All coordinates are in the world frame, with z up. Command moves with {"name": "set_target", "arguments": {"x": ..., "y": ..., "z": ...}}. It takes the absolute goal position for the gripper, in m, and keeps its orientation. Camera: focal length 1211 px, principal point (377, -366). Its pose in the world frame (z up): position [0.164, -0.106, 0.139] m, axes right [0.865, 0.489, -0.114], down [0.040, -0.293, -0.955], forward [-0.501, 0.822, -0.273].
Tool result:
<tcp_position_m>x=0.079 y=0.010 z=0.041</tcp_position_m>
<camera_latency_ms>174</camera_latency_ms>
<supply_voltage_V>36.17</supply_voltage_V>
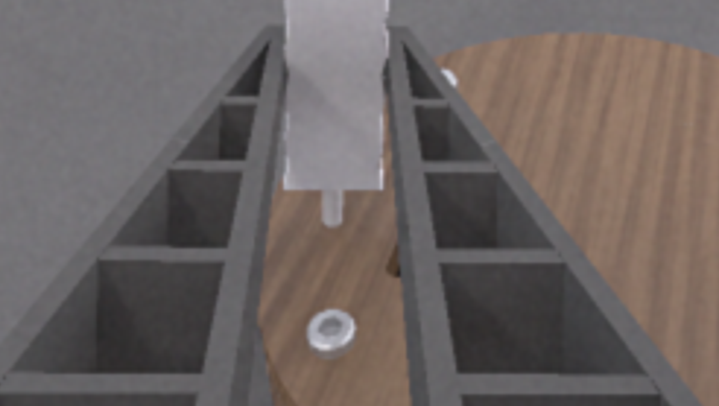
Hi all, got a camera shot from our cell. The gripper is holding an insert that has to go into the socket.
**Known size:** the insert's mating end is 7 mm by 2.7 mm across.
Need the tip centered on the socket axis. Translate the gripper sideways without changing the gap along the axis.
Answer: {"name": "set_target", "arguments": {"x": 0.090, "y": 0.009, "z": 0.041}}
